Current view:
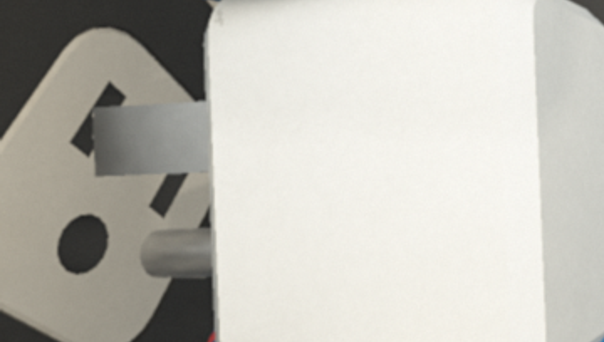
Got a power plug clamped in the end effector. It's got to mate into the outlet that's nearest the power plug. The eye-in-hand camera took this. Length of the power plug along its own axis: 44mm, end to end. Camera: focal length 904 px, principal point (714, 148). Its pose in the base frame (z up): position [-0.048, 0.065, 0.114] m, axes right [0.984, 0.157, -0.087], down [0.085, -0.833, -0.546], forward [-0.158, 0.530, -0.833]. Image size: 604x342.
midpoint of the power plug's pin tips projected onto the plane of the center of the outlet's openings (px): (86, 187)
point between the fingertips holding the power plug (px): (389, 182)

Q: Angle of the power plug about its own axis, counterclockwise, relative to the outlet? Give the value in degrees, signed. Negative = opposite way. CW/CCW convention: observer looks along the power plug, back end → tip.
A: +33.3

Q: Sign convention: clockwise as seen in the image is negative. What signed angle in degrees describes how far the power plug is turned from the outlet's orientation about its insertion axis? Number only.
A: 33.3

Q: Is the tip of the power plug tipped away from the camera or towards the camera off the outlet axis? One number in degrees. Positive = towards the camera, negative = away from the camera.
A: -1.1

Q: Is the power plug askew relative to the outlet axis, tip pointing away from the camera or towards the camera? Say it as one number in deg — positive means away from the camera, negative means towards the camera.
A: +1.1

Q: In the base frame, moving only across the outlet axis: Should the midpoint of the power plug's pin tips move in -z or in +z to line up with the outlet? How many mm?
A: -z, 3 mm
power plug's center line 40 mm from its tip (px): (538, 179)
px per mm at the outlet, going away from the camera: 7.7
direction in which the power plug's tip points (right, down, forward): [-0.99, 0.04, 0.16]
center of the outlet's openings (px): (113, 193)

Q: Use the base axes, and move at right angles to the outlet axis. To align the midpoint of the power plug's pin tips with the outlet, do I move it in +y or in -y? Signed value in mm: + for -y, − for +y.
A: -1

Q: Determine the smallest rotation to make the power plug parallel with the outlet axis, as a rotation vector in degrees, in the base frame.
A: [0, 4, -6]
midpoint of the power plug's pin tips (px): (152, 194)

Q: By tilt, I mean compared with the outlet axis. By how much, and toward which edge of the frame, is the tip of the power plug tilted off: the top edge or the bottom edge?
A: 7.2° toward the bottom edge

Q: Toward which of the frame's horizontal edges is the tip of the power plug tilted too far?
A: Toward the bottom edge

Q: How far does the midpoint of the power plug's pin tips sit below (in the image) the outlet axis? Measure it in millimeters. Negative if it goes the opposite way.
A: 0
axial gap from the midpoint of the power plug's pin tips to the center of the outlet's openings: 8 mm

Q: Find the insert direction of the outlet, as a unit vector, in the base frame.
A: [-1.00, 0.00, 0.00]

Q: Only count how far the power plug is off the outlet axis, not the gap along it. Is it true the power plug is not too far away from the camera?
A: Yes

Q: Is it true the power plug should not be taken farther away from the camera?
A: No
